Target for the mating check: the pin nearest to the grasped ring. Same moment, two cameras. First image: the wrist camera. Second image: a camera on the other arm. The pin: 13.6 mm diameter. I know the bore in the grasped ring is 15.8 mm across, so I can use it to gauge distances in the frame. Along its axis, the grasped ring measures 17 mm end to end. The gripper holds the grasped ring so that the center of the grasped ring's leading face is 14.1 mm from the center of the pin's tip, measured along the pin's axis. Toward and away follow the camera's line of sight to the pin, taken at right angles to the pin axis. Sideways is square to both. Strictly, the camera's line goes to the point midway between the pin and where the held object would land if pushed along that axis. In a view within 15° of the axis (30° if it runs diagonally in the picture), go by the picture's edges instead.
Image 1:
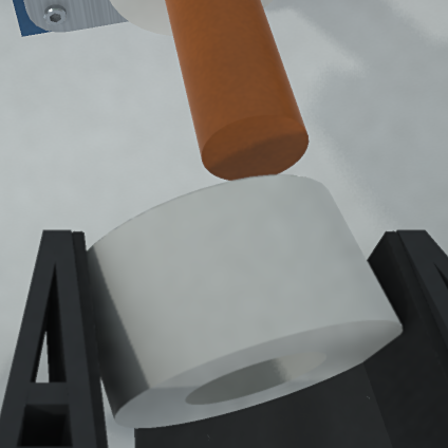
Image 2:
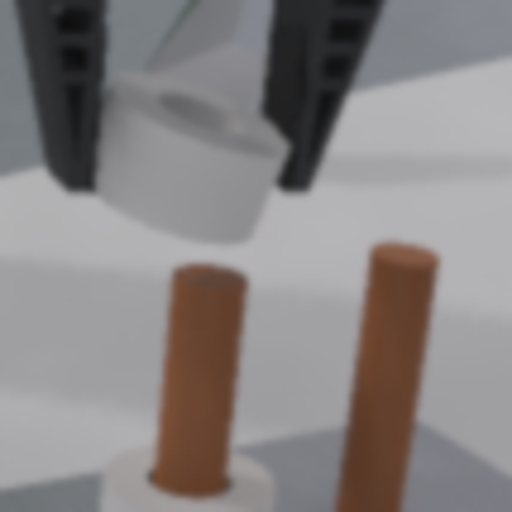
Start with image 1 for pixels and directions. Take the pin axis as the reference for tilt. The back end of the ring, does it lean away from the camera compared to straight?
Yes
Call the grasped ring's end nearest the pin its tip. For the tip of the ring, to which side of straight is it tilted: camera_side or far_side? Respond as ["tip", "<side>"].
["tip", "camera_side"]
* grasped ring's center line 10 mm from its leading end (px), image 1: [231, 323]
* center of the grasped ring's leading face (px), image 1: [197, 244]
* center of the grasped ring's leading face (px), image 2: [165, 200]
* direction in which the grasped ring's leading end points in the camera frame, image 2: [-0.35, 0.85, 0.40]
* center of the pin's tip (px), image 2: [210, 275]
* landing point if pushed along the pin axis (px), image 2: [158, 278]
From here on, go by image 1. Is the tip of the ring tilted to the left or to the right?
The tip is tilted to the left.
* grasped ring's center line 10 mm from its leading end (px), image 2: [186, 147]
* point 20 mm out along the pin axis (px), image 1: [293, 284]
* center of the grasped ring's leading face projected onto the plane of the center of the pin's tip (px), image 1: [179, 153]
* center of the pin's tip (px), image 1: [254, 149]
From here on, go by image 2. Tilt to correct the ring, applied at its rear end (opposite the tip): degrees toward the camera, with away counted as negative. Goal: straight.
-3°
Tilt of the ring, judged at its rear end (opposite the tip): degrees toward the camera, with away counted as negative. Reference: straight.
3°
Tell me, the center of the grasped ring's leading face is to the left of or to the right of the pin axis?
left
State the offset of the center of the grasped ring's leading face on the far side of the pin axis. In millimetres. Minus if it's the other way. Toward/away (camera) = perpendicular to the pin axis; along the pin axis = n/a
-4
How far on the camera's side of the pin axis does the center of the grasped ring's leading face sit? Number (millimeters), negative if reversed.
4
